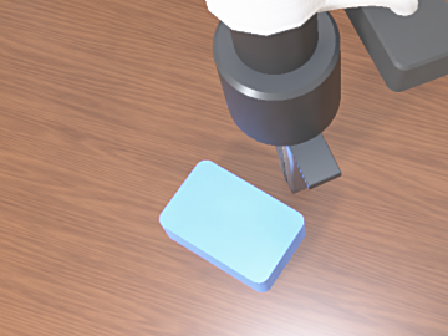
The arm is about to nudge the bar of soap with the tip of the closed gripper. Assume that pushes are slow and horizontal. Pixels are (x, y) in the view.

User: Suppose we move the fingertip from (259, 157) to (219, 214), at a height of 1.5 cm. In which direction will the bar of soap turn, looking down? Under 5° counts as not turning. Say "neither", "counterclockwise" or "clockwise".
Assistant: counterclockwise
